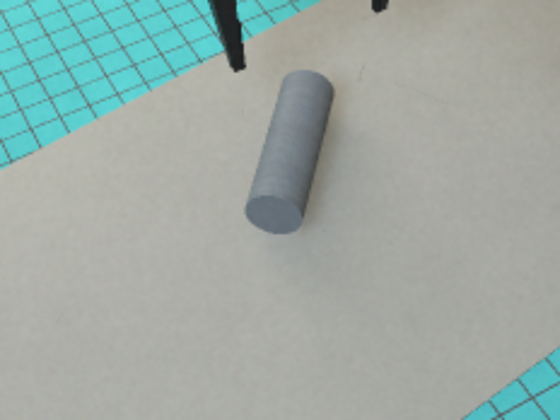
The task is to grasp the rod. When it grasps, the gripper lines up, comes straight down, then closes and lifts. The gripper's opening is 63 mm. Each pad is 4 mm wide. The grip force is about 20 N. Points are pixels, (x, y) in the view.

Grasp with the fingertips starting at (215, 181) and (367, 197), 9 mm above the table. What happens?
It's held firmly, and lifts cleanly.
